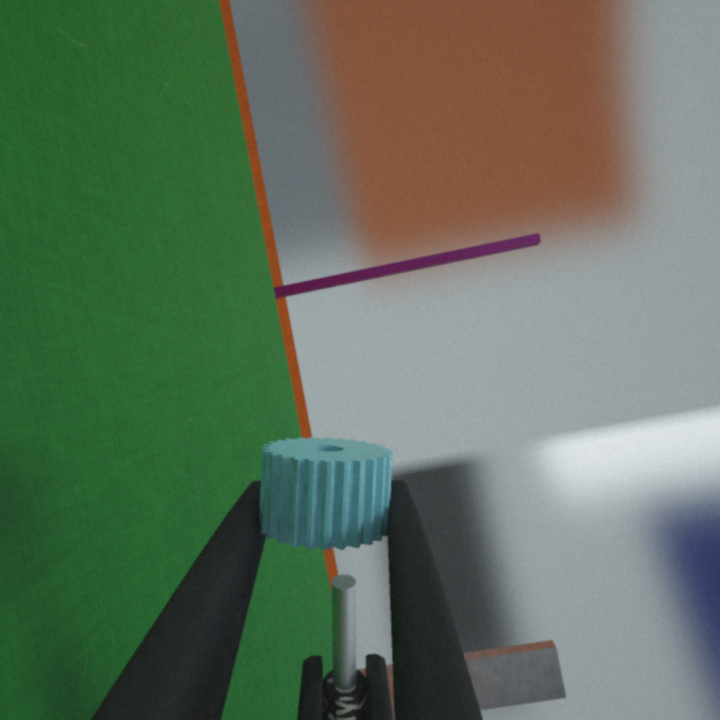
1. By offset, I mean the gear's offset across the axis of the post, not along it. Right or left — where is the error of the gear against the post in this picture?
Left
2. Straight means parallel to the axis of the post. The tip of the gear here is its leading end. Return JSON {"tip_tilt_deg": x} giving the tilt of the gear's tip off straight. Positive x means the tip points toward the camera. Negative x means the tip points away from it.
{"tip_tilt_deg": 12}
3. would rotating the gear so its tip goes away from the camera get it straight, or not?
yes
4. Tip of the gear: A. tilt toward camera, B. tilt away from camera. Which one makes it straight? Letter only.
B
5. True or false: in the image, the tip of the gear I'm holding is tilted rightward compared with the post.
False
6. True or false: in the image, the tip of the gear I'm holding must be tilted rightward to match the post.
True
